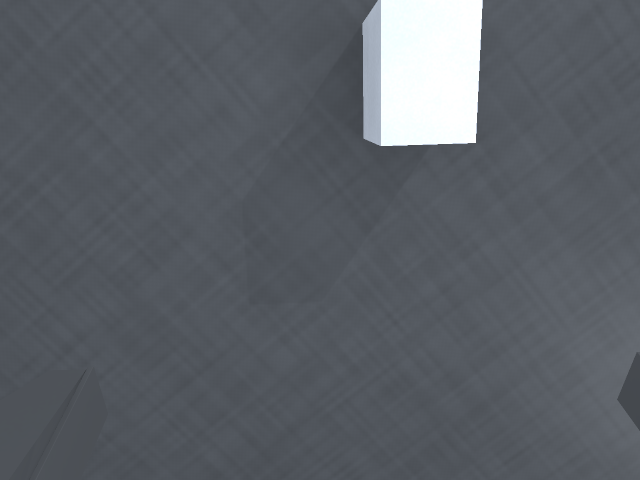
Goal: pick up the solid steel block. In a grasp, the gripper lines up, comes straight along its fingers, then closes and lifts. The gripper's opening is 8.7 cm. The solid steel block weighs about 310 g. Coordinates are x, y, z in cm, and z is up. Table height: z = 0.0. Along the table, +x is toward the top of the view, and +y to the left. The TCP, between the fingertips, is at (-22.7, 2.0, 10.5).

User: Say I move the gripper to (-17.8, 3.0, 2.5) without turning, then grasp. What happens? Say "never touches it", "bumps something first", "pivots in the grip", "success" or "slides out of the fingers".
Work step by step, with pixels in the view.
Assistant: Open fingertips: (156, 92) and (450, 89)
Their height above the table: 2.5 cm
Way in: a finger hits the solid steel block at (466, 123).
Answer: bumps something first
